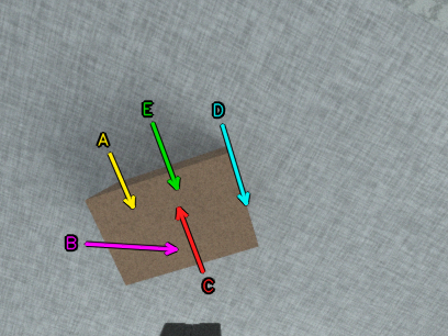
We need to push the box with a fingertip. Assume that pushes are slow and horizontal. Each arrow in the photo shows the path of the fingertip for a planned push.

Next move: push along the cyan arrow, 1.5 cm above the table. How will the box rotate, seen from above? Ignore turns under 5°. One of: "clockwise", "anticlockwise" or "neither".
clockwise
